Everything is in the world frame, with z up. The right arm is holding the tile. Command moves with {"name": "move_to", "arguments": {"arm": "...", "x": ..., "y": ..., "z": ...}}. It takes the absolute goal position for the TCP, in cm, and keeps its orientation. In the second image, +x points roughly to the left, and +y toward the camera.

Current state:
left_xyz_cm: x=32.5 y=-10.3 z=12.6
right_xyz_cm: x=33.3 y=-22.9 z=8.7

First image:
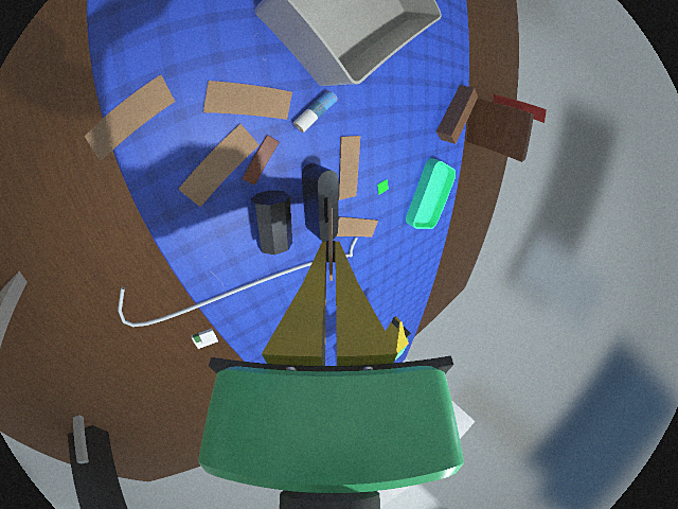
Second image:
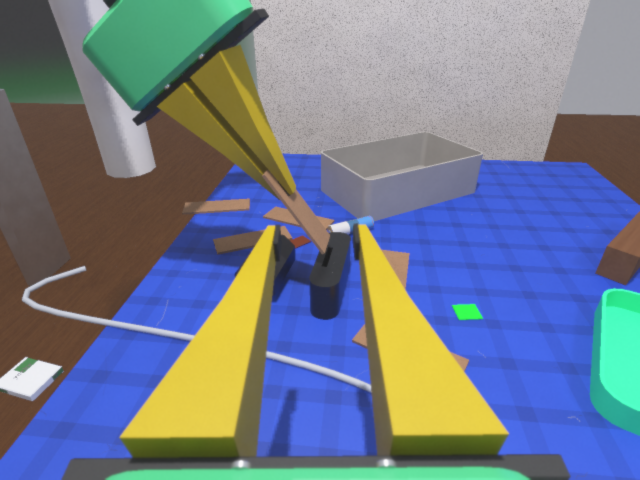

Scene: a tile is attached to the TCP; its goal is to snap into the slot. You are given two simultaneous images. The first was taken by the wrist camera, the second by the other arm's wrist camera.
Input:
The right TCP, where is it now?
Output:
x=33.3 y=-22.9 z=8.7
